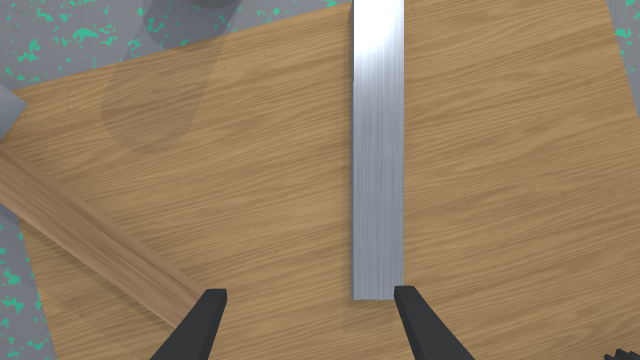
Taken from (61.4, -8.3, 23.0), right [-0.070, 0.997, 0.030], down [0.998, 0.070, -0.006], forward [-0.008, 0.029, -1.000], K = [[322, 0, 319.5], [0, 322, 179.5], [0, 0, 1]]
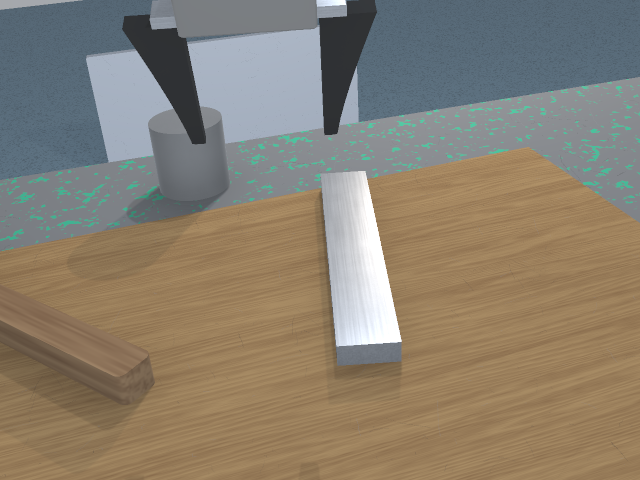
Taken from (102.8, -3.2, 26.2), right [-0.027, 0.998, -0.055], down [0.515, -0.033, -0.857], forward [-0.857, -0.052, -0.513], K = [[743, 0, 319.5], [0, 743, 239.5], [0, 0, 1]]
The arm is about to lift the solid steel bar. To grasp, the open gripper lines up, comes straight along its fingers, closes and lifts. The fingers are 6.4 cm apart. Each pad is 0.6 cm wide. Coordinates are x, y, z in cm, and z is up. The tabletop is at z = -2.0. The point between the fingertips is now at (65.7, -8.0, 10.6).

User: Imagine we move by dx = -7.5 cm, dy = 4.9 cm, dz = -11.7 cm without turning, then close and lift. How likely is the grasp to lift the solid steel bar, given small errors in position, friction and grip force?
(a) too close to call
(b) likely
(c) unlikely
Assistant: b

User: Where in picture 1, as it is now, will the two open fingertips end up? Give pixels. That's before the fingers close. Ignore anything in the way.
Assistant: (340, 143) and (425, 142)

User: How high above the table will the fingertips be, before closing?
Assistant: 1.0 cm
